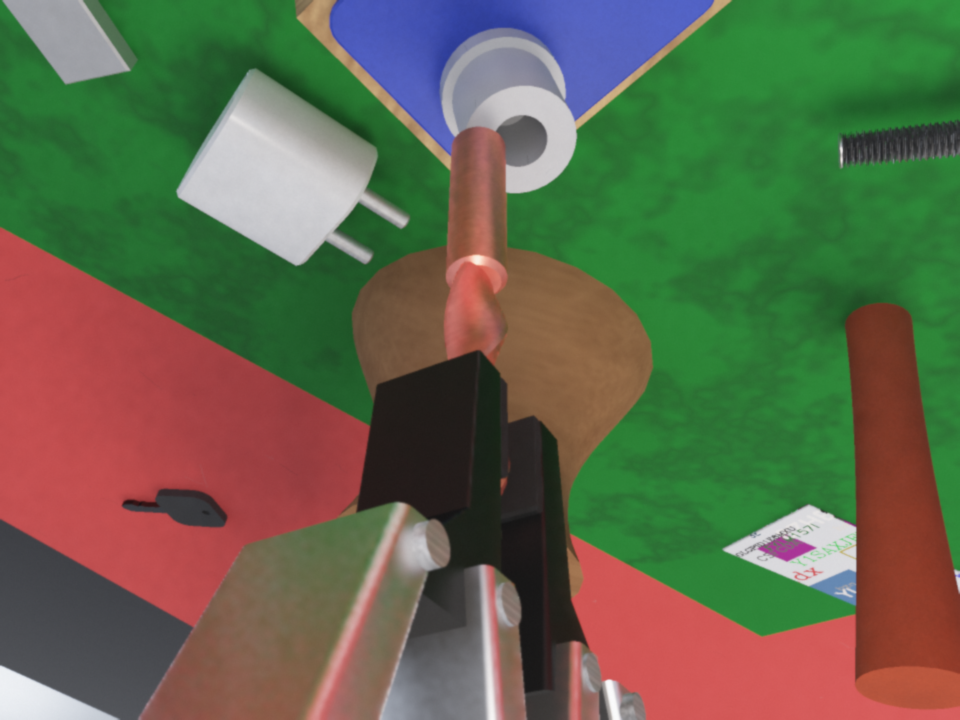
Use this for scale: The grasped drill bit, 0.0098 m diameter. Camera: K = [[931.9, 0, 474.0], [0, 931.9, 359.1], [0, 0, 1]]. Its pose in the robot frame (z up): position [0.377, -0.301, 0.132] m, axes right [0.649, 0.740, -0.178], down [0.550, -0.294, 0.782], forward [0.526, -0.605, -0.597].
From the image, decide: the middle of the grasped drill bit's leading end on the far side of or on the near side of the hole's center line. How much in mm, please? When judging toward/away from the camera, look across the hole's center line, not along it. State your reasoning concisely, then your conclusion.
Leading end at [478, 145], hole at [520, 141]
Gap along the axis ≈ 2.6 mm
Pushed straight in, it lands at [476, 139]
Its miss has a component of 16.9 px to the near side
Scale that way ≈ 5.01 px/mm
Offset = 16.9 / 5.01 = 3.4 mm
Answer: near side, 3.4 mm
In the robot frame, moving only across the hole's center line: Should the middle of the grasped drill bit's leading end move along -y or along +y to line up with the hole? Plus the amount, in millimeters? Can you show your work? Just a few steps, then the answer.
Move right ≈ 7.4 mm, along [0.38, 0.85, -0.36]
Move to the far side ≈ 3.4 mm, along [0.92, -0.35, 0.15]
y: 7.4 × 0.85 + 3.4 × -0.35 = 5.1 mm
Answer: +y, 5.1 mm
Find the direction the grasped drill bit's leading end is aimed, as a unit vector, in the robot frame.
[-0.09, -0.14, -0.99]
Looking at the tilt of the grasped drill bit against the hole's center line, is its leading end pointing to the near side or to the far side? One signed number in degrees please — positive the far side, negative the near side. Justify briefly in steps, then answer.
Leading end at [478, 145]
30 mm back along its center line: [476, 263]
If it were straight, that would be at [502, 227]
The difference has a component of 28.8 px to the far side
At about 5.43 px/mm, that's 28.8 / 5.43 = 5.3 mm
Its tail end leans asin(5.3 / 30) = 10° that way, so its leading end points to the near side
Answer: -10
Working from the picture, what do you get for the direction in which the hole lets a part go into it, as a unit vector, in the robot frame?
[0.00, -0.39, -0.92]
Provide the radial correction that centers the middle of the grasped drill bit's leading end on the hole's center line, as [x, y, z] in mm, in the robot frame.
[5.9, 5.1, -2.2]
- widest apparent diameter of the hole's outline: 56 px
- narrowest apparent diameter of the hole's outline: 50 px
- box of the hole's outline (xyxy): [492, 115, 547, 166]
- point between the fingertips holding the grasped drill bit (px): [470, 414]
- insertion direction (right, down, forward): [-0.12, -0.61, 0.79]
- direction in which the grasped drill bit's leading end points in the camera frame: [0.01, -0.78, 0.63]
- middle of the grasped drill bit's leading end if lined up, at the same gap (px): [522, 147]
